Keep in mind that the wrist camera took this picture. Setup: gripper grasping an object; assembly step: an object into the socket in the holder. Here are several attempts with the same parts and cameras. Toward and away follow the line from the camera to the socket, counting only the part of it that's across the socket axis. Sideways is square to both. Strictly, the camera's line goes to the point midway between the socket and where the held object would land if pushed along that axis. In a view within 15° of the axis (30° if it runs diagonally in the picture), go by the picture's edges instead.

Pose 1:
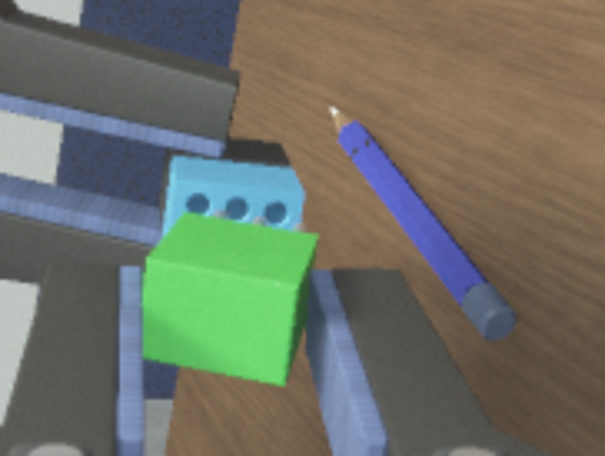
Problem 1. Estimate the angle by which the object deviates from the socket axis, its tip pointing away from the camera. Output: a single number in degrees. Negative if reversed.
7

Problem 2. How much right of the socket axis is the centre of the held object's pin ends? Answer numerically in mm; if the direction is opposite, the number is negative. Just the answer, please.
2.3

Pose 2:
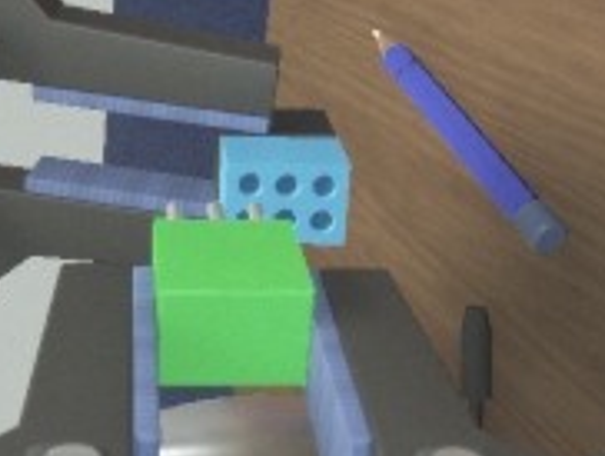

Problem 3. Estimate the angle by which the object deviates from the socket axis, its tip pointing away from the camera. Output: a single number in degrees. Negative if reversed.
-1

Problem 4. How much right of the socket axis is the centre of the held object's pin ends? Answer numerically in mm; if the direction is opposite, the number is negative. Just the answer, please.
-9.9

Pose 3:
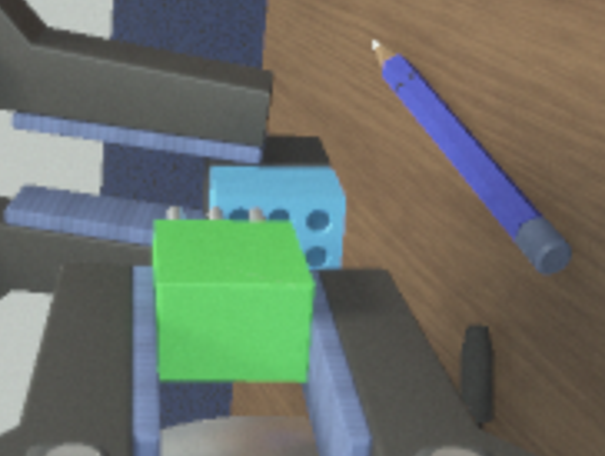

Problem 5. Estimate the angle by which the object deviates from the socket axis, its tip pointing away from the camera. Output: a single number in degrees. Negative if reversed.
2

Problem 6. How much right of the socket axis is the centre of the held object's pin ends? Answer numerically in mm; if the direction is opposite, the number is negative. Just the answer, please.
-7.8

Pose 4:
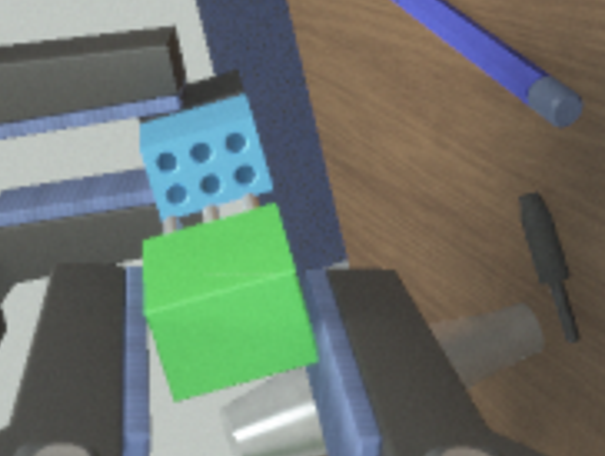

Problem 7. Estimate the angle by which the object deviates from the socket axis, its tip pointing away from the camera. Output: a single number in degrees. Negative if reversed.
0

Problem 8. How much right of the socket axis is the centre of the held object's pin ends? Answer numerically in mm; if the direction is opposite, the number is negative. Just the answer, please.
0.0

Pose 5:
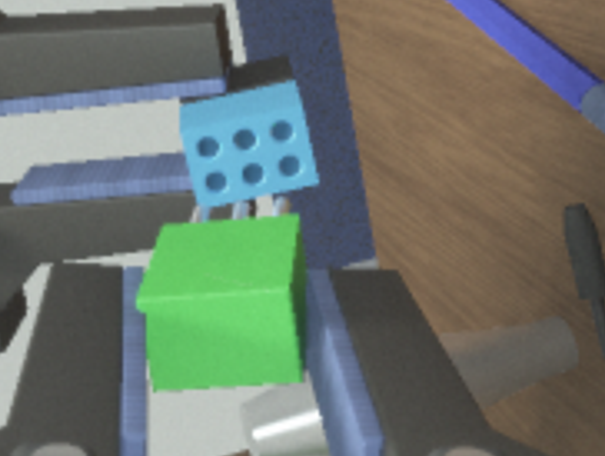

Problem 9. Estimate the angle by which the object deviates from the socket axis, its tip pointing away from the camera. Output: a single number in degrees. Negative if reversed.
-1

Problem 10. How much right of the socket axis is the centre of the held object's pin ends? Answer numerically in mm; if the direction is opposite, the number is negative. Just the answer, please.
-1.7

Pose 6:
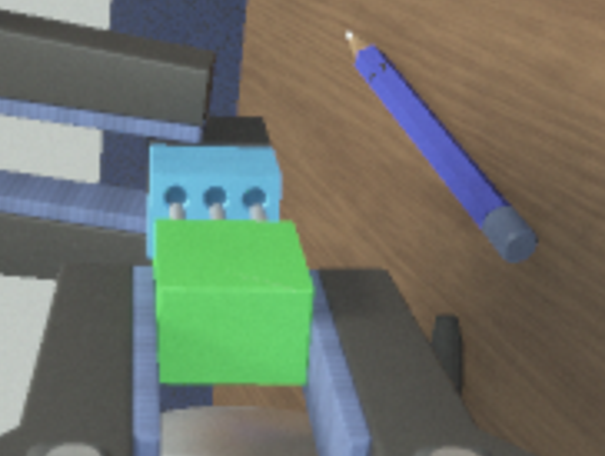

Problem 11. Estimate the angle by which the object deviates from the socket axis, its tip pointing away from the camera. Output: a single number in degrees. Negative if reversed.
0

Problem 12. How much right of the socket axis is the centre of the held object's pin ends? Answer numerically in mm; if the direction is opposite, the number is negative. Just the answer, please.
0.0

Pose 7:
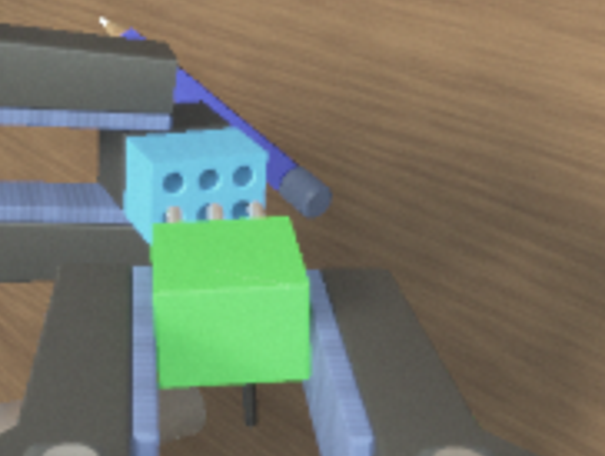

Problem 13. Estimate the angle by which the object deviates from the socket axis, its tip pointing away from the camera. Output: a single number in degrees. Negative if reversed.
13

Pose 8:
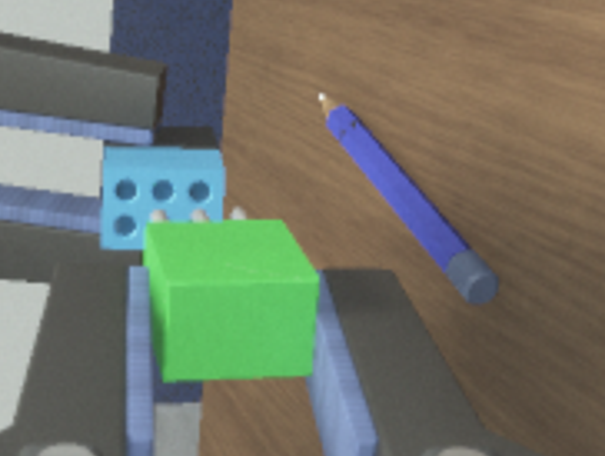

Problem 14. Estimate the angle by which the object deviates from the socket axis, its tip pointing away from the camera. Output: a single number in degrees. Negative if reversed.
-3

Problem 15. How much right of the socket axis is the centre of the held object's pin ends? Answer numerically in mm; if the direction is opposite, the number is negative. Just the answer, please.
4.2
